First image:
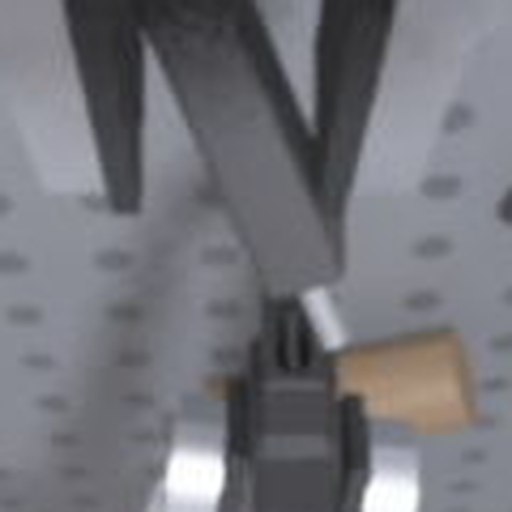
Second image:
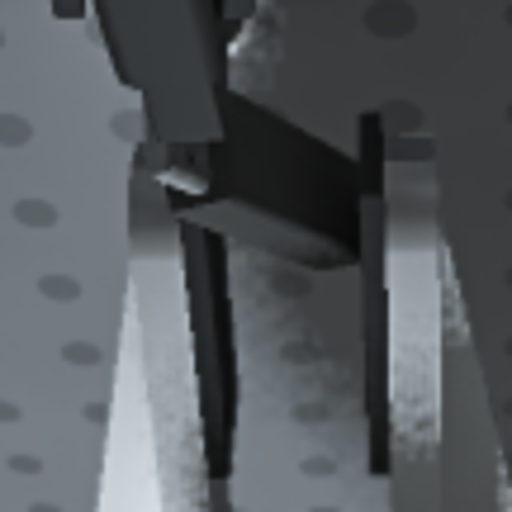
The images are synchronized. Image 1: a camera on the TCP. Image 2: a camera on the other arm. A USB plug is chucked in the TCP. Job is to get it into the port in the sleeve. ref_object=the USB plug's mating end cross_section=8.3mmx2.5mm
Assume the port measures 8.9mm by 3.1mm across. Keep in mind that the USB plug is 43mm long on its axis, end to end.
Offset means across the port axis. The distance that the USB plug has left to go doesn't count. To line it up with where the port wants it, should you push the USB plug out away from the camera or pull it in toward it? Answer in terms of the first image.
Push out

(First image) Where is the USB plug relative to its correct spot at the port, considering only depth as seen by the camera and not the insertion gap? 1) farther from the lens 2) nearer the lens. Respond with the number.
2

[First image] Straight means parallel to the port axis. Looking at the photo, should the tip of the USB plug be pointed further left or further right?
It should be pointed further left.

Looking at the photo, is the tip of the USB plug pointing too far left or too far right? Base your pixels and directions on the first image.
It's pointing too far right.

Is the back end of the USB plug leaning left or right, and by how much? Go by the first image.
Left, 20.5°

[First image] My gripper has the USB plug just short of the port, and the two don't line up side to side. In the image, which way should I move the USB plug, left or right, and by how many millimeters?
Left, 3.9 mm

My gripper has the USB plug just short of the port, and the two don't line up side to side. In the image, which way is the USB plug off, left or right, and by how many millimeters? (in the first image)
Right, 3.9 mm

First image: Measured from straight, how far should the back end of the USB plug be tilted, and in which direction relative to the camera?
18.4°, toward the camera
